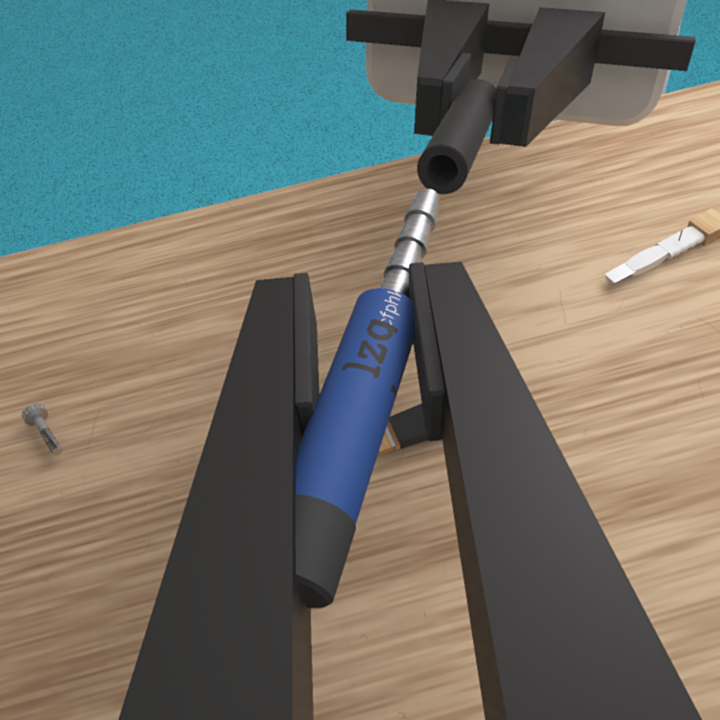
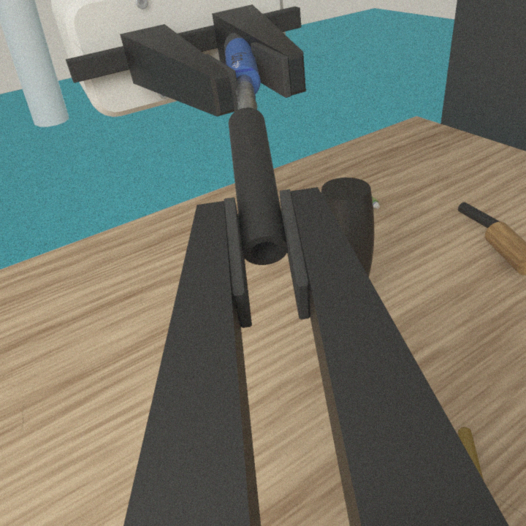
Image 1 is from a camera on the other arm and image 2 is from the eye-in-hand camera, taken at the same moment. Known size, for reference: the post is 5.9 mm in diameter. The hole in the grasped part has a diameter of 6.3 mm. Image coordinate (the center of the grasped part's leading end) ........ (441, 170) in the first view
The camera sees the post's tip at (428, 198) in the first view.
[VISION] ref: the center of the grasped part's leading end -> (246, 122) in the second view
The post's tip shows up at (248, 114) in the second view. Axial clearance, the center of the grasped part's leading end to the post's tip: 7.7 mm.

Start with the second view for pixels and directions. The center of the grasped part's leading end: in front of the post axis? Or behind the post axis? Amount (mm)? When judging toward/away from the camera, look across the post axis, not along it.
in front, 0.9 mm
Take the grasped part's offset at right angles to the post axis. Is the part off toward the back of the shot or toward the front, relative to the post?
Toward the front
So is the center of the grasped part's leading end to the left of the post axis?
yes
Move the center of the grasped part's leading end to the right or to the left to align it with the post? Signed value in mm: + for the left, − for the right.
-0.9
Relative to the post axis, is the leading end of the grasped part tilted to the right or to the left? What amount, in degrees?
0°
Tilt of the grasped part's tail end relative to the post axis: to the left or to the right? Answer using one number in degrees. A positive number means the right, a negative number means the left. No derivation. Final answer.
0
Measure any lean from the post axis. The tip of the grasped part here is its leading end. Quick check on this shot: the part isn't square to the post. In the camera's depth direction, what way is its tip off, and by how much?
Toward the camera, 15°
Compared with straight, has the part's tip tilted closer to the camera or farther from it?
Closer to the camera.
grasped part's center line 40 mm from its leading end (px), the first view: (474, 108)
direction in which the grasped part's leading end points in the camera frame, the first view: [-0.29, 0.58, -0.76]
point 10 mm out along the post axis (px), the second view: (250, 128)
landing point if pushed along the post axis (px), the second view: (245, 112)
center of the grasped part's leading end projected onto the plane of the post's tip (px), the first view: (433, 195)
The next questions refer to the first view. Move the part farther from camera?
Yes
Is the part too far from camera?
No
